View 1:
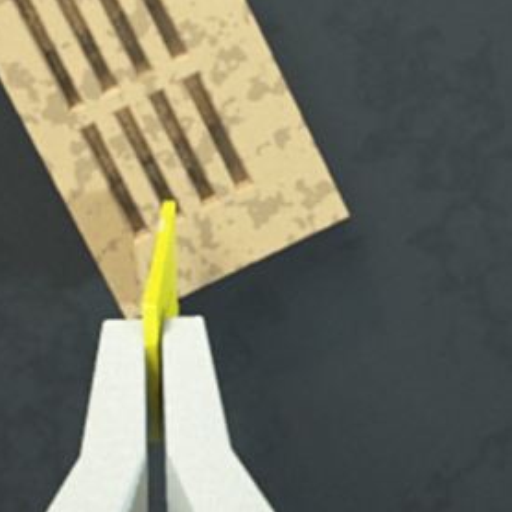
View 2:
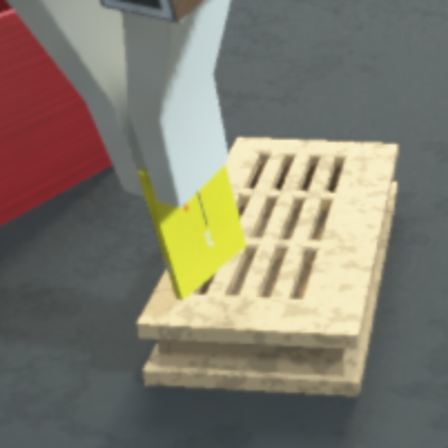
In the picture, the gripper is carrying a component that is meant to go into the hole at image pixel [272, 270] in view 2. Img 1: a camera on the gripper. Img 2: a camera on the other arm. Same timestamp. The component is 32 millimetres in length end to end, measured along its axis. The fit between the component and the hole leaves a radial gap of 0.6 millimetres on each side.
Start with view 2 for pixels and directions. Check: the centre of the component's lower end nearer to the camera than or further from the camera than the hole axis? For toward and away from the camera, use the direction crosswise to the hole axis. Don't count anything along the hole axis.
Nearer

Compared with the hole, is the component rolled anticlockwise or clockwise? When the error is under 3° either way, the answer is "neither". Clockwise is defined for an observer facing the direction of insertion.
Clockwise

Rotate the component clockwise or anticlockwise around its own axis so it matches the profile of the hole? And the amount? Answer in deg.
25° anticlockwise

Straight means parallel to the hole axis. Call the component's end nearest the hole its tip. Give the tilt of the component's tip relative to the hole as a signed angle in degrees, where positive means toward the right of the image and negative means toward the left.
+9°

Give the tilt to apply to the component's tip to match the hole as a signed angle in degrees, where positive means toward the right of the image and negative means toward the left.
-9°

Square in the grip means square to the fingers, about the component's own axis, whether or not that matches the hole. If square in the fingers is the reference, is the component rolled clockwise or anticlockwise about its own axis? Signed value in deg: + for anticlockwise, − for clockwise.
0
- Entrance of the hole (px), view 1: [182, 150]
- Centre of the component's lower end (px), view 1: [170, 258]
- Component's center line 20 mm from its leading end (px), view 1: [159, 325]
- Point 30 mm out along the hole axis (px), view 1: [188, 207]
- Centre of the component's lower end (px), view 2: [212, 272]
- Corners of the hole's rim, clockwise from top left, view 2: [274, 246], [287, 246], [269, 296], [255, 296]
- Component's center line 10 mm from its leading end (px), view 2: [202, 234]
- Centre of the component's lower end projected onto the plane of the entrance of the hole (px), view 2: [215, 301]
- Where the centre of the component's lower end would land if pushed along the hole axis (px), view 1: [170, 241]

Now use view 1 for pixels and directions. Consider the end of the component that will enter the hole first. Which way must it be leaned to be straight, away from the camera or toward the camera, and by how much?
Away from the camera, 7°

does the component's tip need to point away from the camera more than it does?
yes
